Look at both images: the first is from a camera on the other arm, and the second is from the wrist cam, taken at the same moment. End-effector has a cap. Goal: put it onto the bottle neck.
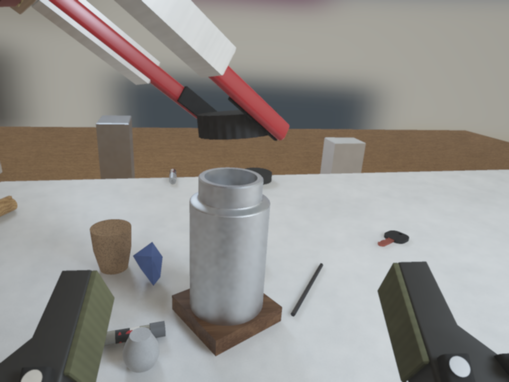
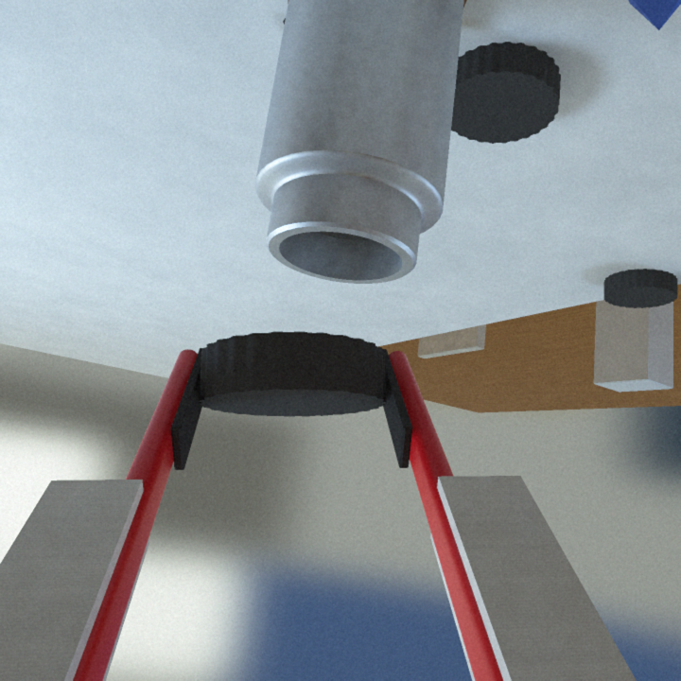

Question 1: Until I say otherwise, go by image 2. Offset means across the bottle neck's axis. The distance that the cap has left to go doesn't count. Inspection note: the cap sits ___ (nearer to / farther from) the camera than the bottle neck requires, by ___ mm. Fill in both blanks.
Nearer to, 3 mm

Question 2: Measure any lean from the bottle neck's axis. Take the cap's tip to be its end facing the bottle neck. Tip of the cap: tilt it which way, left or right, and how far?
8° to the right

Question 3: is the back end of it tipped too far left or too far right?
right

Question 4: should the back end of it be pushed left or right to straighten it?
left

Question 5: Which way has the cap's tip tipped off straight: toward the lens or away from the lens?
Away from the lens, by 2°.

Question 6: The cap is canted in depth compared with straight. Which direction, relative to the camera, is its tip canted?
Away from the camera

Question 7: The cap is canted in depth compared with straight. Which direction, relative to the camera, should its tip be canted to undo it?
Toward the camera

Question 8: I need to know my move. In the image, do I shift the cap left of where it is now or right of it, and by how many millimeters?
Right of it, 9 mm

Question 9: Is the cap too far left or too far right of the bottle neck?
left
